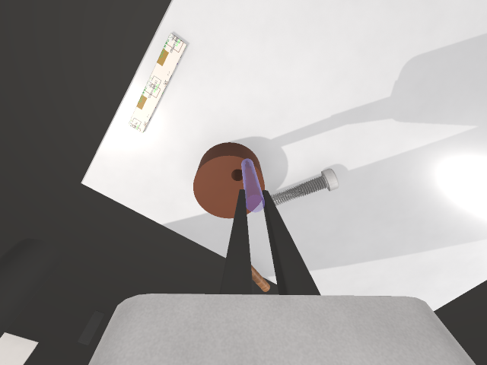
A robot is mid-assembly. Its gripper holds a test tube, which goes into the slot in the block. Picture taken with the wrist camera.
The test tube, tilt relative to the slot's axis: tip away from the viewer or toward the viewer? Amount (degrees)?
away, 8 degrees
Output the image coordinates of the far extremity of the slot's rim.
(238, 181)
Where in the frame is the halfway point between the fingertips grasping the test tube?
(253, 193)
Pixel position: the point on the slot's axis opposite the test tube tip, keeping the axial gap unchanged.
(237, 176)
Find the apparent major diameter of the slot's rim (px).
13 px
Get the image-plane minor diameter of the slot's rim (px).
12 px
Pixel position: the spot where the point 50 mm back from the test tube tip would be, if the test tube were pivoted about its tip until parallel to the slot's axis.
(249, 183)
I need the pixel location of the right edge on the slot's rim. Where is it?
(244, 174)
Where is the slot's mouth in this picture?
(237, 175)
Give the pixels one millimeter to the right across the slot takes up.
0.8
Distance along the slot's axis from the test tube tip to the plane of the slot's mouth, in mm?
Can't tell exactly at this size: about 0 to 18 mm. A closer look would settle it.
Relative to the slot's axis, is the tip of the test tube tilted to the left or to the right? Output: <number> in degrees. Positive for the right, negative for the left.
-1
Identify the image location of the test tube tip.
(247, 164)
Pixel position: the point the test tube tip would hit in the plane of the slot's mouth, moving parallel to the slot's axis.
(247, 163)
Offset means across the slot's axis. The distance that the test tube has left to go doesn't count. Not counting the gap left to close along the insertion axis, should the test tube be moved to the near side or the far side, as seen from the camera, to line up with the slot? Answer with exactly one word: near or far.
far
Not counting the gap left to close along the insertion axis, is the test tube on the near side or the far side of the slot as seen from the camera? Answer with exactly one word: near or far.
near
